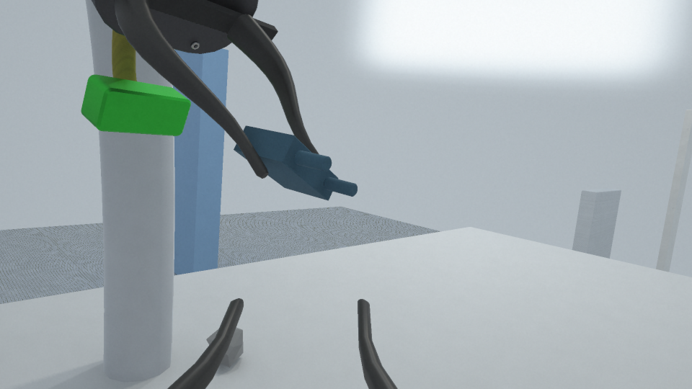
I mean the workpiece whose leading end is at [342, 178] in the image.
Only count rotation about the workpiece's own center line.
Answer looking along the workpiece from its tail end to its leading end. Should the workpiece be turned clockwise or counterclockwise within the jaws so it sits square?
Clockwise
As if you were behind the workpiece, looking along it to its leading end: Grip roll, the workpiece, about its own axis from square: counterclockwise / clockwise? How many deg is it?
Counterclockwise, 27°
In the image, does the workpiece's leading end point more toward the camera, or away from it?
Toward
